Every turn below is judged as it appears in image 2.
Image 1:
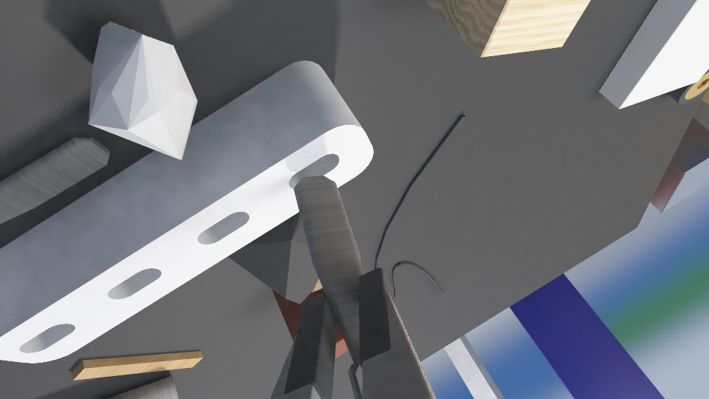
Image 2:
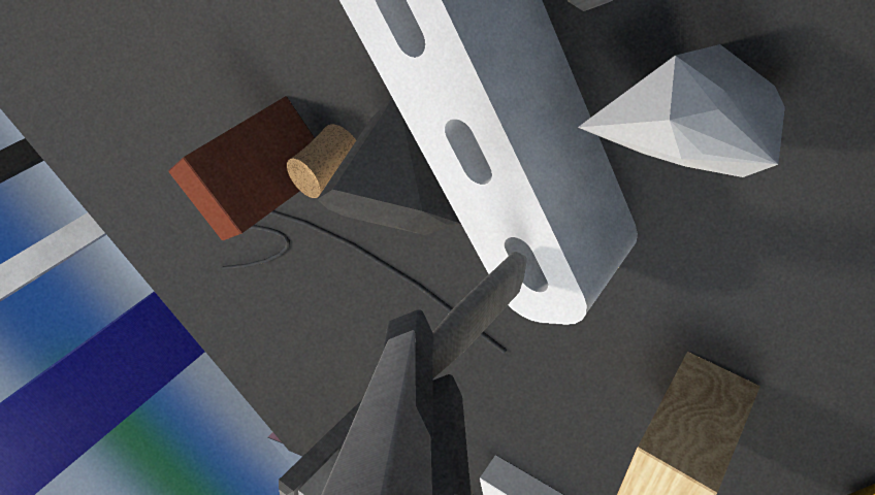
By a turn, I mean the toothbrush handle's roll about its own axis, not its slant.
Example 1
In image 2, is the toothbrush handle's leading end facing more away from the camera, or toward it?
Away
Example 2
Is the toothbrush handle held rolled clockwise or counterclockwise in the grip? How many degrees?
Clockwise, 30.8 deg
